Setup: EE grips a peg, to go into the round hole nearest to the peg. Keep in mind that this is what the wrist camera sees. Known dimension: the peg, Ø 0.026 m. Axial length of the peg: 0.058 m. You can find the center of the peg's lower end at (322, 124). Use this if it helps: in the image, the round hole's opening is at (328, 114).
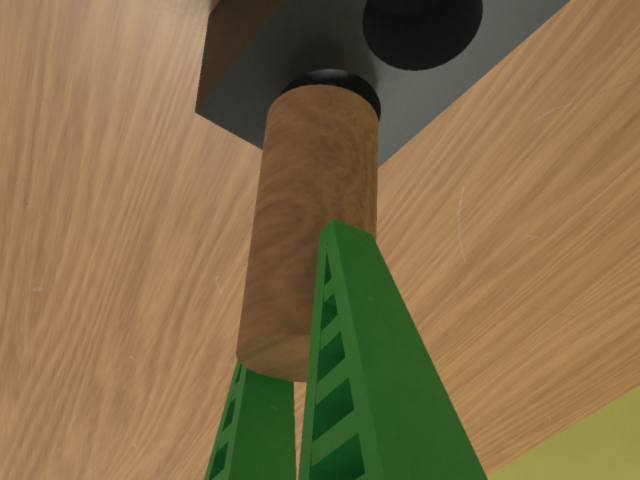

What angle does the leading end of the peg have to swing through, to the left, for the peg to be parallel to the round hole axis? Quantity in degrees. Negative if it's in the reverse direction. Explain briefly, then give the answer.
Leading end at (322, 124)
50 mm back along its center line: (307, 322)
If it were straight, that would be at (332, 300)
The difference has a component of 27.6 px to the left
At about 5.3 px/mm, that's 27.6 / 5.3 = 5.2 mm
Its back end leans asin(5.2 / 50) = 6° that way, so its leading end points to the right
Answer: 6
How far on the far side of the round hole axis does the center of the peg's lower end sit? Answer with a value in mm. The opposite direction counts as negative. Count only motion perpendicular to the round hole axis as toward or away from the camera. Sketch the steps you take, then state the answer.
Leading end at (322, 124), round hole at (328, 114)
Gap along the axis ≈ 10.6 mm
Pushed straight in, it lands at (321, 96)
Its miss has a component of 18.1 px nearer to the camera
Scale that way ≈ 3.29 px/mm
Offset = 18.1 / 3.29 = 5.5 mm
Answer: -5.5
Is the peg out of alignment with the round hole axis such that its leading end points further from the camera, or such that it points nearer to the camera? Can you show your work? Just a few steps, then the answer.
If it were straight, the peg would be seen about 39° from end-on
It's seen about 49° from end-on
Its back end leans 49 - 39 = 10° further from the camera, so its leading end points nearer to the camera
Answer: Nearer
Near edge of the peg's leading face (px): (318, 84)
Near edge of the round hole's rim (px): (325, 69)
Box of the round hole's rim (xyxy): [275, 69, 380, 154]
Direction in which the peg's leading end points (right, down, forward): [0.06, -0.87, 0.50]
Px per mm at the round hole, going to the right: 4.0
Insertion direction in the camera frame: [-0.04, -0.77, 0.64]
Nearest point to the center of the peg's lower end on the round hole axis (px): (330, 142)
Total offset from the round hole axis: 5.7 mm
